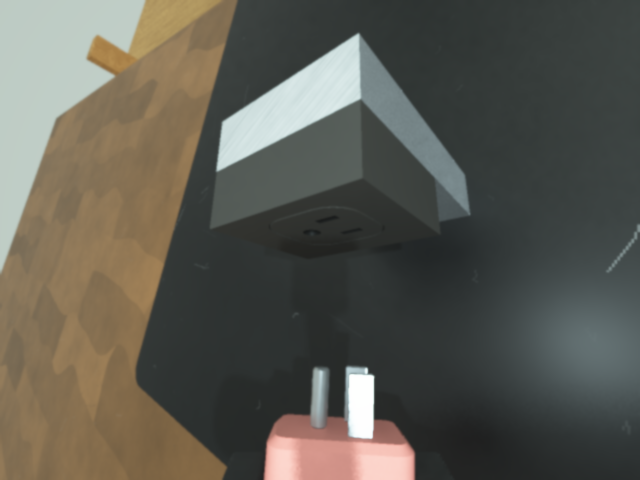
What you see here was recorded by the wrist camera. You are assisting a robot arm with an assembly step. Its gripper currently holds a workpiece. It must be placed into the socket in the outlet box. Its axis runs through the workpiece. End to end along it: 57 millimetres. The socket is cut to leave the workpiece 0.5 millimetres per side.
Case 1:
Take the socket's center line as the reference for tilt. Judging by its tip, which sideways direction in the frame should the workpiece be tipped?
Left
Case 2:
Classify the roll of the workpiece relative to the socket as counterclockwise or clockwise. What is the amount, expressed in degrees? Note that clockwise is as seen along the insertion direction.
38.6° clockwise
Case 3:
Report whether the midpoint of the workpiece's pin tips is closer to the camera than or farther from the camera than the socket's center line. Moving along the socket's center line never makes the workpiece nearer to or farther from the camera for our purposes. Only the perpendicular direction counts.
farther
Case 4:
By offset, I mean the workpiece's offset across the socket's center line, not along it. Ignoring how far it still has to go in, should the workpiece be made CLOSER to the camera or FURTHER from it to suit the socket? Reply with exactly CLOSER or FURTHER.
CLOSER
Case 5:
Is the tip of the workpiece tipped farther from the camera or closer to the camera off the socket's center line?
closer
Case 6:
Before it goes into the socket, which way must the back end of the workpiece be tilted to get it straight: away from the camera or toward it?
The back end must be tilted 4.5° toward the camera.
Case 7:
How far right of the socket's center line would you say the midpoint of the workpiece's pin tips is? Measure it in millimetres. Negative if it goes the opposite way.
4.6
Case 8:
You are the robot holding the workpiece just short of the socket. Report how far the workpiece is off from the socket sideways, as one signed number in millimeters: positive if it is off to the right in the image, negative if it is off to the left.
+4.6 mm
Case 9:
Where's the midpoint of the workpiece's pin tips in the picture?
(341, 368)
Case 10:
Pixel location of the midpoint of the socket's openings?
(326, 229)
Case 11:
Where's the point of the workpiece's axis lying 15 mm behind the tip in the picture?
(339, 424)
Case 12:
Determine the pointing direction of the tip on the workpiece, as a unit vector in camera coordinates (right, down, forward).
[0.06, -0.97, 0.22]
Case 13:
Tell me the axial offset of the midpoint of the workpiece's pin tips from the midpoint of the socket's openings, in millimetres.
40.9
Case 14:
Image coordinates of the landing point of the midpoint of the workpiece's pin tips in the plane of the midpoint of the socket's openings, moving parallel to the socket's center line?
(340, 236)
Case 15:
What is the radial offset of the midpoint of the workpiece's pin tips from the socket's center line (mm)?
9.1
